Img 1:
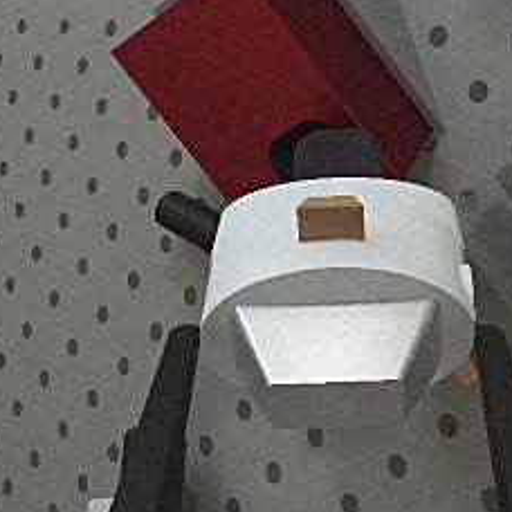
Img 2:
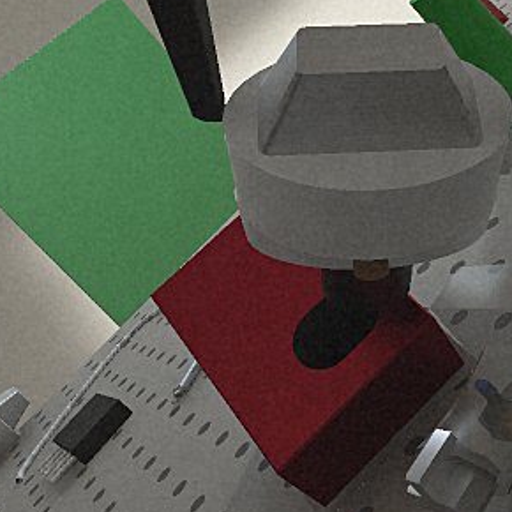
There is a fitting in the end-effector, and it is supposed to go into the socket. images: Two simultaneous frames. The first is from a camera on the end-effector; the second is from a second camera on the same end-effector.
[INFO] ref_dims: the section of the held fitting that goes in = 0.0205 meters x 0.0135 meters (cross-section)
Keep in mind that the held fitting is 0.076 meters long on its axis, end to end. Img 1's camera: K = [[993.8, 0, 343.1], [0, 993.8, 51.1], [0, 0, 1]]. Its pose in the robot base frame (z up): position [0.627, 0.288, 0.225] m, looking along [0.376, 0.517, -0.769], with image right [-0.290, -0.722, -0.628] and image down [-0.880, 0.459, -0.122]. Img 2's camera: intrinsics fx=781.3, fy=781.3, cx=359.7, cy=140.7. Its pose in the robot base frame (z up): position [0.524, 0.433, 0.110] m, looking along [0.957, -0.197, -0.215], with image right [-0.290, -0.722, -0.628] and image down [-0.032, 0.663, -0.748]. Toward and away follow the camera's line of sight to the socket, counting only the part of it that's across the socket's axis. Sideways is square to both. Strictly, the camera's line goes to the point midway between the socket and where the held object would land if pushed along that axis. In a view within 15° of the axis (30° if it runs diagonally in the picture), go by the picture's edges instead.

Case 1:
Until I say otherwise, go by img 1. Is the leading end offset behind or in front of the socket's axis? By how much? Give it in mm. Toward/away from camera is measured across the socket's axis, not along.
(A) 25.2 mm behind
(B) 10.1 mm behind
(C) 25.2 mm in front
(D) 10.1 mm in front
D

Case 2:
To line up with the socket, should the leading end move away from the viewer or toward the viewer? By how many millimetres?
Away, 10.1 mm

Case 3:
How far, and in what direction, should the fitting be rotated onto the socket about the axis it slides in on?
37 degrees counterclockwise

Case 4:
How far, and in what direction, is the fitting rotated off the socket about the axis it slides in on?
37 degrees clockwise

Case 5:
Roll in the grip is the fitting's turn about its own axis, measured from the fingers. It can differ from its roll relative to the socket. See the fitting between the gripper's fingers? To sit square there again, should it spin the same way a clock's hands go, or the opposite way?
It should spin the same way as a clock's hands, by 3°.

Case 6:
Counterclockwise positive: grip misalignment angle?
+3°

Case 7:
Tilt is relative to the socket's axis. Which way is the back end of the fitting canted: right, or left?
It's canted right.

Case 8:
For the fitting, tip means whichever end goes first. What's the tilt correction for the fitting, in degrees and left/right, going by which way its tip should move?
18° right

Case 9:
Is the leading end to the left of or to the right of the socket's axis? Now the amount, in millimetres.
Right, 5.0 mm

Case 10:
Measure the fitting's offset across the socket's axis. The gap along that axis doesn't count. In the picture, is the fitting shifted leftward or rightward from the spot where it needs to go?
It's shifted rightward.
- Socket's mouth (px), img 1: [309, 155]
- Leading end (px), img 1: [338, 152]
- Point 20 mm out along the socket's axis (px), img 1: [275, 198]
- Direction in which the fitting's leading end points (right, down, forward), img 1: [0.00, -0.45, 0.89]
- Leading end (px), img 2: [366, 284]
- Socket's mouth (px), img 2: [335, 325]
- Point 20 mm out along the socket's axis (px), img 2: [300, 285]
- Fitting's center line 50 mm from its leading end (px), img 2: [368, 152]
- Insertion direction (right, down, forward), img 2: [0.35, 0.60, 0.72]
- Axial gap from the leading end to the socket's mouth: 5.4 mm
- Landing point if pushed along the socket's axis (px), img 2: [374, 295]
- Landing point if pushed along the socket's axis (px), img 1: [346, 141]
